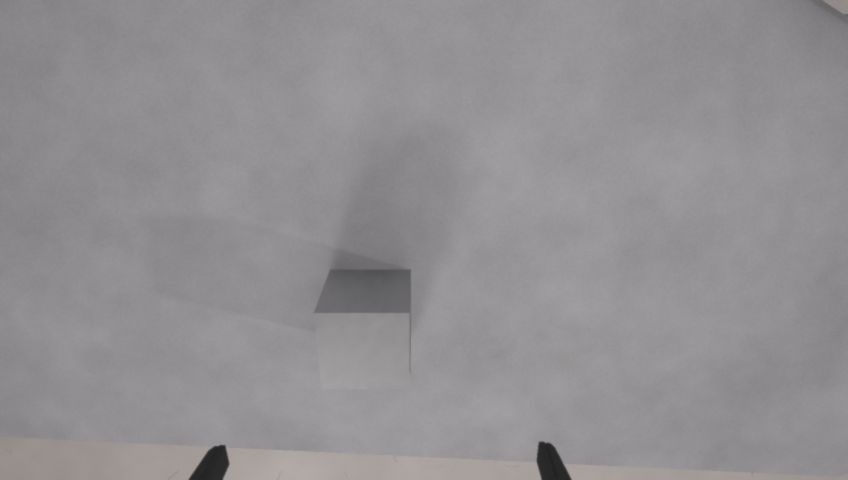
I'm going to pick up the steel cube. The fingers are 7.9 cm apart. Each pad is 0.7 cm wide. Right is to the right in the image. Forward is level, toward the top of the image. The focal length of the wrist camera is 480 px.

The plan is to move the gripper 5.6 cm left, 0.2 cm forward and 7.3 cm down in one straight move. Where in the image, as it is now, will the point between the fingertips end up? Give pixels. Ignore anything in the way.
[252, 298]

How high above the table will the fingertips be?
1.2 cm

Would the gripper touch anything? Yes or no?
Yes

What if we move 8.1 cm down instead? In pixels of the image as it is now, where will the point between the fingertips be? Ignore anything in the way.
[396, 294]

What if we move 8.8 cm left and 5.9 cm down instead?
[155, 324]

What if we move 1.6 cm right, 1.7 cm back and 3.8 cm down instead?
[437, 399]

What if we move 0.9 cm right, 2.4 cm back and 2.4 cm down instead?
[419, 448]

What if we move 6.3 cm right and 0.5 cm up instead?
[634, 465]

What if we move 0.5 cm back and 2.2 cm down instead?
[388, 406]

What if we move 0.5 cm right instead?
[402, 452]
